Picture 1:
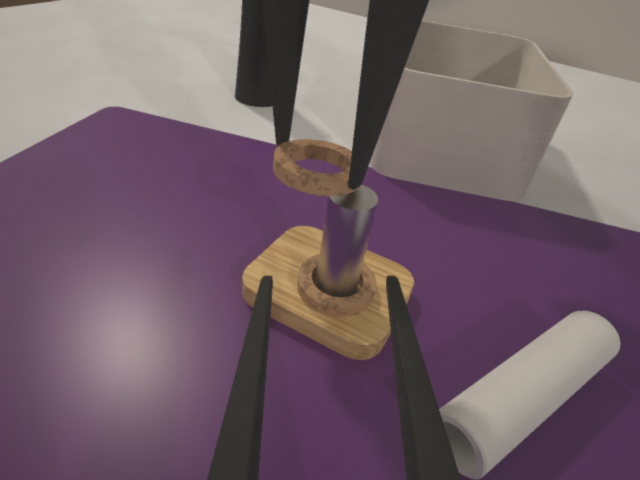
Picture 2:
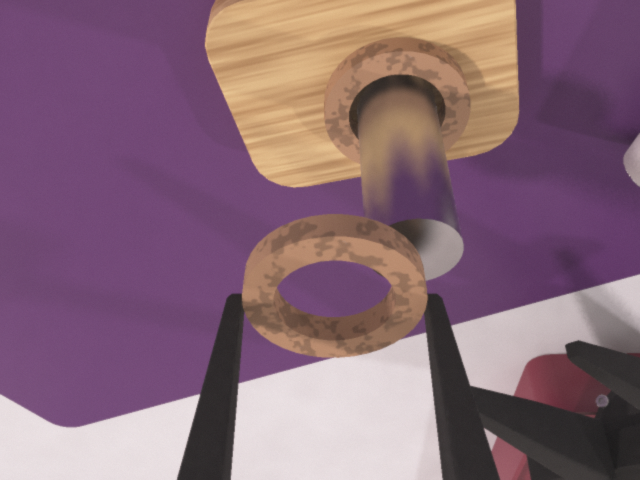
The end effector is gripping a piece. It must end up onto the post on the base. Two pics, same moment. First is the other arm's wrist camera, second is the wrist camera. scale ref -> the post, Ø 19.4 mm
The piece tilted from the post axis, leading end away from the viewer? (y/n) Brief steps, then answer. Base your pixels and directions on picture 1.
Leading end at (317, 172)
10 mm back along its center line: (321, 149)
If it were straight, that would be at (320, 150)
The difference has a component of 0.7 px away from the viewer
At about 1.21 px/mm, that's 0.7 / 1.21 = 0.6 mm
Its tail end leans asin(0.6 / 10) = 3° that way, so its leading end points toward the viewer
Answer: No
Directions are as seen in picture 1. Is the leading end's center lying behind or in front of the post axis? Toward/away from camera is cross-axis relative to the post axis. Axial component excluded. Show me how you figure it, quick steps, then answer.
Picture 1: leading end at (317, 172), post at (353, 195)
Picture 2: leading end at (334, 279), post at (414, 252)
Let g be the gap along the axis, d the offset away from picture 1's camera, and s the offset to the right in picture 1
s ≈ -15.2 mm
In picture 1 it looks 6.3 mm out along the axis: 0.85 g + 0.53 d + 0.03 s = 6.3
In picture 2 it looks 3.4 mm out along the axis: 0.76 g - 0.58 d - 0.29 s = 3.4
Solving: g = 3.8 mm, d = 6.7 mm
Answer: Behind
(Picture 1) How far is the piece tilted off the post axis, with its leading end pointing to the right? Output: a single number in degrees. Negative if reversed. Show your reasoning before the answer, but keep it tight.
Leading end at (317, 172)
10 mm back along its center line: (321, 149)
If it were straight, that would be at (320, 150)
The difference has a component of 1.0 px to the right
At about 2.61 px/mm, that's 1.0 / 2.61 = 0.4 mm
Its tail end leans asin(0.4 / 10) = 2° that way, so its leading end points to the left
Answer: -2
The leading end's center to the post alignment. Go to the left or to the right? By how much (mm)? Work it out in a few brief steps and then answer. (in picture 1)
Leading end at (317, 172), post at (353, 195)
Gap along the axis ≈ 3.8 mm
Pushed straight on, it lands at (316, 181)
Its miss has a component of 38.4 px to the left
Scale that way ≈ 2.52 px/mm
Offset = 38.4 / 2.52 = 15.2 mm
Answer: 15.2 mm right
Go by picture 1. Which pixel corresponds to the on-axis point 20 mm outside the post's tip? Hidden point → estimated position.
(362, 149)
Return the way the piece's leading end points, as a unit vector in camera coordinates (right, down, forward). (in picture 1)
[-0.16, 0.80, 0.58]
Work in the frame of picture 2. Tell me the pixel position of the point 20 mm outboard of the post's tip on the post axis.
(425, 336)
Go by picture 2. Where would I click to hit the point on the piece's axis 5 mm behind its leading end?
(334, 298)
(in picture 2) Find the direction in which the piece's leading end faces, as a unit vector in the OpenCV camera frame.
[0.00, -0.70, 0.72]
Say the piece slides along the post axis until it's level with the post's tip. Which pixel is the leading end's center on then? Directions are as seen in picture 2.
(333, 264)
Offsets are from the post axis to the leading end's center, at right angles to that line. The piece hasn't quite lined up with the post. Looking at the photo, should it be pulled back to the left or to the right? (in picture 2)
It should be pulled back to the right.
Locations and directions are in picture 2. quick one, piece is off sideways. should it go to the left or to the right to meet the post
to the right
